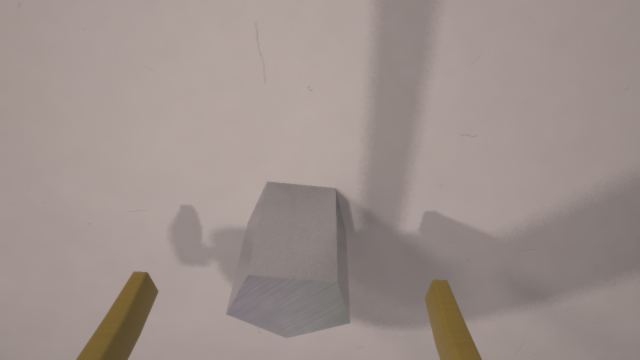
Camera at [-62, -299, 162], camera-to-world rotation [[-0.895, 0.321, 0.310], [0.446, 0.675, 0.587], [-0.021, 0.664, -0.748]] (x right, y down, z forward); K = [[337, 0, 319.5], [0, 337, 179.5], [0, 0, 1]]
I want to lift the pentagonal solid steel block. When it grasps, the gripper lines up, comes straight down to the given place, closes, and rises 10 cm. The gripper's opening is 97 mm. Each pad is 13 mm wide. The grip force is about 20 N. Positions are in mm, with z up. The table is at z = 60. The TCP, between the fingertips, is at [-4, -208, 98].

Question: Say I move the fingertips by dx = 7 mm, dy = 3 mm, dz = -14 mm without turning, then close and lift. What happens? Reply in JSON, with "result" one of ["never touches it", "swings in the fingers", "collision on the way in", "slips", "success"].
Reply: {"result": "success"}

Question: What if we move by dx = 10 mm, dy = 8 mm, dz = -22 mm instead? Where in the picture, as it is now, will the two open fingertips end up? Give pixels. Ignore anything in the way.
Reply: [170, 250] and [398, 256]

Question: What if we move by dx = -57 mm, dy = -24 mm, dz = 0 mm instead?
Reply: [247, 186] and [623, 195]
